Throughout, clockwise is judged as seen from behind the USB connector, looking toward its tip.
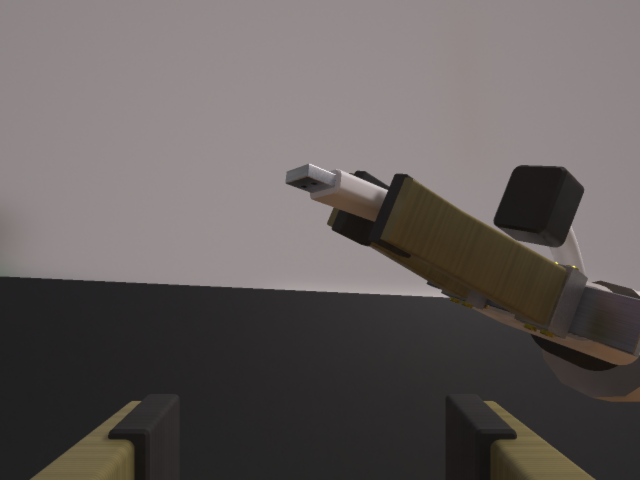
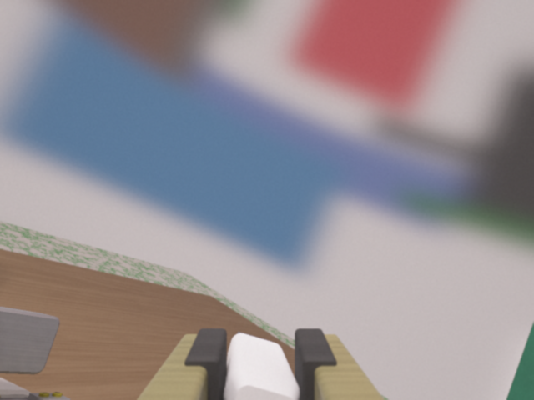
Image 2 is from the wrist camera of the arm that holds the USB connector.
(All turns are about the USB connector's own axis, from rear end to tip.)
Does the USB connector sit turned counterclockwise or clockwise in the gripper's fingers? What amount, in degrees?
clockwise, 16°
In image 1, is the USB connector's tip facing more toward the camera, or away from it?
toward
